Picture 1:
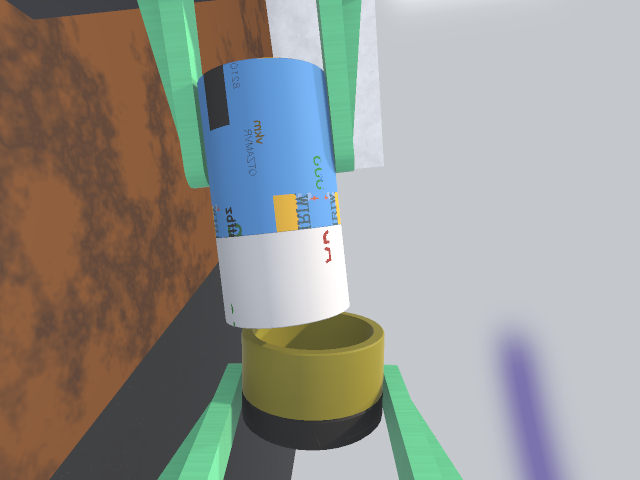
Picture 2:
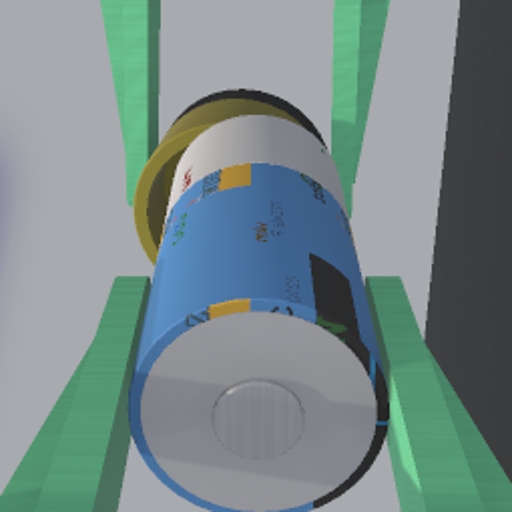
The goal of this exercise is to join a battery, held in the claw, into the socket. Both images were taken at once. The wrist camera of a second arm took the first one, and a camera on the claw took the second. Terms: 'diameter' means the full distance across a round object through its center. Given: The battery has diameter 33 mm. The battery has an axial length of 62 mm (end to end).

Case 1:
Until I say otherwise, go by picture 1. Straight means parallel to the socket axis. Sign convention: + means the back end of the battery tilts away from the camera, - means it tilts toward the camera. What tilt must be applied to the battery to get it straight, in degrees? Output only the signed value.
-3

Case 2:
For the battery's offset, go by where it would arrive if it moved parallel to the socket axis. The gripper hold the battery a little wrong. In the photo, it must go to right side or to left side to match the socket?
Right side

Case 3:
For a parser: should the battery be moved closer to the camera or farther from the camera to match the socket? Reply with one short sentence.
It should be moved farther from the camera.

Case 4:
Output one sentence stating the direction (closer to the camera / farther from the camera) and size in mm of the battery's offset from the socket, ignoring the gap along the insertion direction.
The battery is 8.9 mm closer to the camera.

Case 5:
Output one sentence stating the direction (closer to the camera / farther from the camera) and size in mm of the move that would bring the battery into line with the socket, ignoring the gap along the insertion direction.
Move it 8.9 mm farther from the camera.

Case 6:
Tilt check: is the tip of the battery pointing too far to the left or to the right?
right

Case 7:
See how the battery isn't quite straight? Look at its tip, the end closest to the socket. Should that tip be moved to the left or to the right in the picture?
Left
